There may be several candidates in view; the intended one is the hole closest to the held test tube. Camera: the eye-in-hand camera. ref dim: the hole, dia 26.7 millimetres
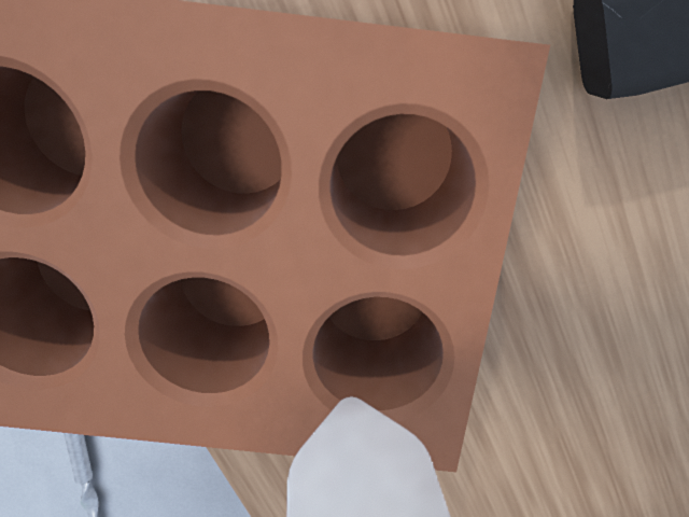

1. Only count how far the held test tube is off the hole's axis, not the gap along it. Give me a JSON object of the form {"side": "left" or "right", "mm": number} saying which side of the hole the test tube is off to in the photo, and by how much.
{"side": "left", "mm": 5.7}
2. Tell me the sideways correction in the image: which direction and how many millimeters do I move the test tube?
Right, 5.7 mm
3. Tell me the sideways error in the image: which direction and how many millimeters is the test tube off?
Left, 5.7 mm
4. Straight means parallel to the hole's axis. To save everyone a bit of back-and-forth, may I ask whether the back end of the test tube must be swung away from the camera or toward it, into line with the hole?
Away
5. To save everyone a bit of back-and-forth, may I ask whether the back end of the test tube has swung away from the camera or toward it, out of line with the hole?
Toward
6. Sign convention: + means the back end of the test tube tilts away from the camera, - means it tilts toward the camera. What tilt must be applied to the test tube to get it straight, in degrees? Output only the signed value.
+4
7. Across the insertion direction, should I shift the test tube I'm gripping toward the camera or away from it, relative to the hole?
I should shift it toward the camera.
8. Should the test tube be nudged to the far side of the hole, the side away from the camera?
No
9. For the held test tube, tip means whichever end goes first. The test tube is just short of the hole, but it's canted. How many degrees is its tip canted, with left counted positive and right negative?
+5°
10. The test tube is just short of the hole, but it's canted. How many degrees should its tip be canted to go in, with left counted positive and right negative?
-5°
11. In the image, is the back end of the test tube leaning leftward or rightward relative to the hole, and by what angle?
Rightward, 5°
